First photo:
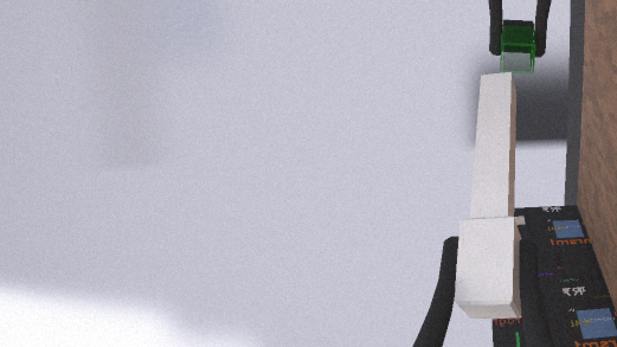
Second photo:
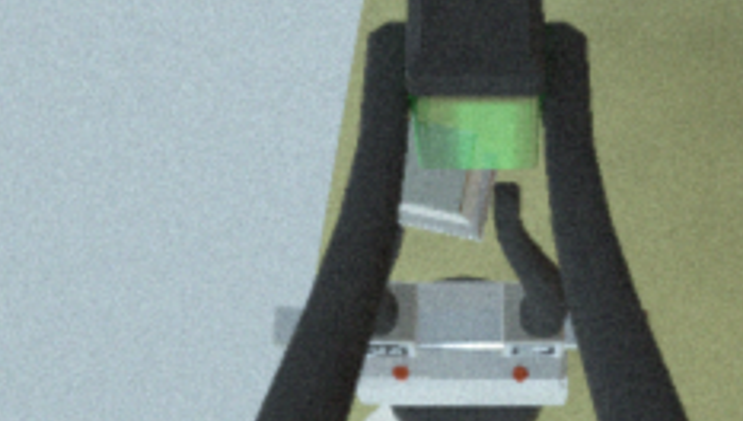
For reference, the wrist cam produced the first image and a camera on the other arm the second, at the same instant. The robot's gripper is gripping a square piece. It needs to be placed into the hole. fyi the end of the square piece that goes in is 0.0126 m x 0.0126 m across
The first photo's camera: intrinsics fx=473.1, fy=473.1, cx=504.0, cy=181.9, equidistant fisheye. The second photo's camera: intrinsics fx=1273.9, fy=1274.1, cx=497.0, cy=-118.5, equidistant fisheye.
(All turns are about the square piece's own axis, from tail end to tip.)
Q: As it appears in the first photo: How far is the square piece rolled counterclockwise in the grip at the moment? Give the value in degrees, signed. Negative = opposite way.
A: 12
